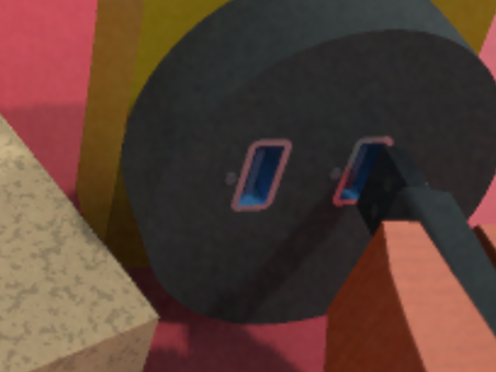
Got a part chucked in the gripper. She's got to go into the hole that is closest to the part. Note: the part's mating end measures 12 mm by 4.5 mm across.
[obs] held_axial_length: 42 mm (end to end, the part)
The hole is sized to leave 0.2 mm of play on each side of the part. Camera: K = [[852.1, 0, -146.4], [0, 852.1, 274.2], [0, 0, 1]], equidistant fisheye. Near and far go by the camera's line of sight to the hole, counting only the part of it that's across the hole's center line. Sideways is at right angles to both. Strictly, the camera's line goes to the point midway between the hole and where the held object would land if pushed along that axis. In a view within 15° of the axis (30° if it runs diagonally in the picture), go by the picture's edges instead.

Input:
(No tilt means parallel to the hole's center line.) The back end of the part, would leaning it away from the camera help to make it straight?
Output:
Yes
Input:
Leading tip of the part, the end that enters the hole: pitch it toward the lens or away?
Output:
Toward the lens
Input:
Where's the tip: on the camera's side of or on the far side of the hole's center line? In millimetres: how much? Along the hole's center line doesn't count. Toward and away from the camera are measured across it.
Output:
camera's side, 1 mm
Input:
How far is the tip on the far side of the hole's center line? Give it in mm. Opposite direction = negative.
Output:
-1
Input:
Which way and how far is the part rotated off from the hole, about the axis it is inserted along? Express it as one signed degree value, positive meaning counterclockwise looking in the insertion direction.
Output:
-6°
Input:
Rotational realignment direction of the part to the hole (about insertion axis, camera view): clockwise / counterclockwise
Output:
counterclockwise
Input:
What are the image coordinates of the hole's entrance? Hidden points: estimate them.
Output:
[362, 171]
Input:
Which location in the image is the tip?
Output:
[379, 176]
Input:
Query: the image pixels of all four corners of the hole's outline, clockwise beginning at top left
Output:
[361, 142], [387, 142], [362, 198], [338, 200]
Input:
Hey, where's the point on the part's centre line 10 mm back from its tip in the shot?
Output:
[402, 217]
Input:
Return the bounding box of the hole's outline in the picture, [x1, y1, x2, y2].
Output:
[338, 142, 387, 200]
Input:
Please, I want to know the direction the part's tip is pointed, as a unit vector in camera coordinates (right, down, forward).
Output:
[0.09, -0.69, 0.71]
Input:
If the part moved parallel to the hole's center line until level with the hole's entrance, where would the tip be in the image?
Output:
[372, 162]
